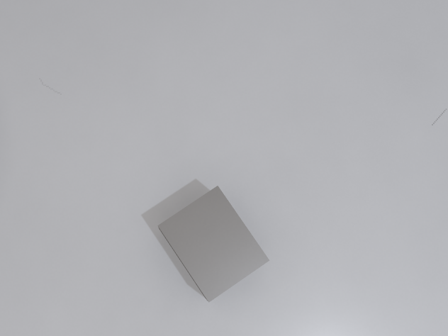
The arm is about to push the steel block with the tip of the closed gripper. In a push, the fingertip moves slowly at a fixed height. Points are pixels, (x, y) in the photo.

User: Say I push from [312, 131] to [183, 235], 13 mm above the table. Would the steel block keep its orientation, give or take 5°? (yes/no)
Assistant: no
